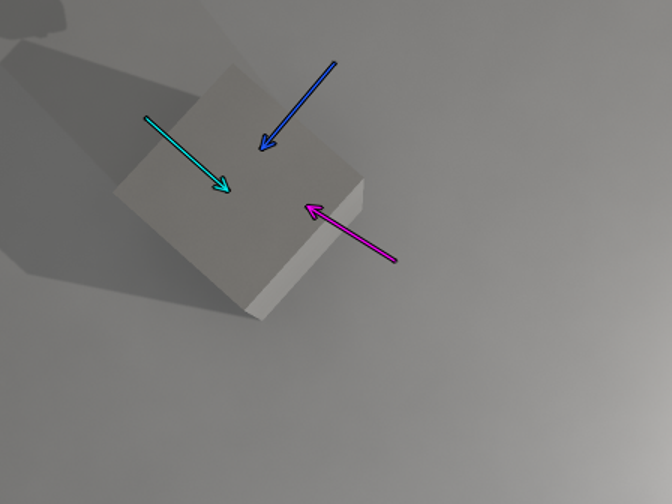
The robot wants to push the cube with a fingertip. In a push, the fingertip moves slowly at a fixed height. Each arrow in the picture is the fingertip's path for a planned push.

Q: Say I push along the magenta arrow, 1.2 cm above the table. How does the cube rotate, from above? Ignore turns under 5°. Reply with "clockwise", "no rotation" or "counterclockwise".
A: counterclockwise
